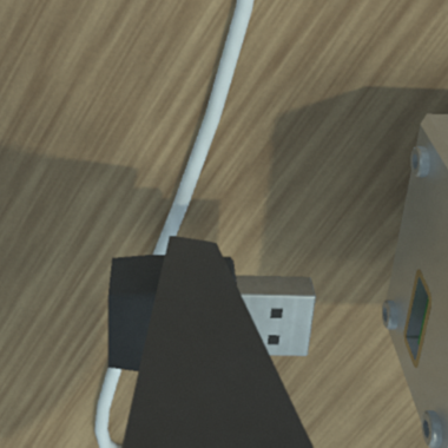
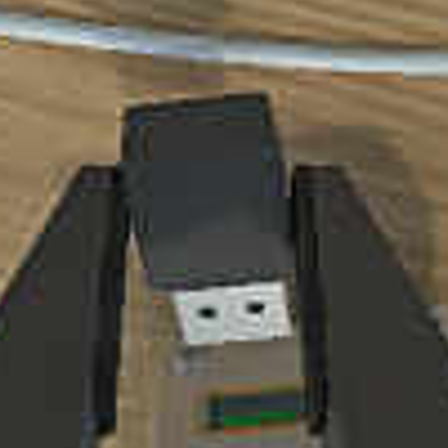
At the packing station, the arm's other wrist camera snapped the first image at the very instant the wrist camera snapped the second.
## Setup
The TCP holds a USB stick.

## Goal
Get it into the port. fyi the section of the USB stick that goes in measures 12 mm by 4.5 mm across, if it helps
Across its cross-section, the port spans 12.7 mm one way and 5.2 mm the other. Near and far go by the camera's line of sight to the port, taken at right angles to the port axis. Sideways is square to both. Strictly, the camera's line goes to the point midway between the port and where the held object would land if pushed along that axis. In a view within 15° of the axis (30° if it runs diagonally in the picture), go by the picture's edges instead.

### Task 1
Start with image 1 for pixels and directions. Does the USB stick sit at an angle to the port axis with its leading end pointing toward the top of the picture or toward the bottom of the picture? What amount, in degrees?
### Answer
0°
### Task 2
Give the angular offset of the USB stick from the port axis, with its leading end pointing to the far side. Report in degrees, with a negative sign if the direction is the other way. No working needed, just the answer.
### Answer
0
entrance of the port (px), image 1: (417, 318)
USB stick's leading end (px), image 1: (309, 316)
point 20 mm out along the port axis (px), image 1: (290, 315)
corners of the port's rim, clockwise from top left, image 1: (419, 274), (429, 298), (415, 362), (405, 336)
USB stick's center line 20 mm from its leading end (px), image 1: (181, 313)
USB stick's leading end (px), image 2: (238, 326)
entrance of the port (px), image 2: (255, 409)
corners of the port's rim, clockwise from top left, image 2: (204, 397), (306, 388), (308, 421), (204, 430)
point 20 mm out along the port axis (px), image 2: (234, 309)
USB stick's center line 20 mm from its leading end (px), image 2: (212, 206)
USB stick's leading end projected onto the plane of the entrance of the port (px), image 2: (255, 410)
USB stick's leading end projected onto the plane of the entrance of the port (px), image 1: (417, 319)
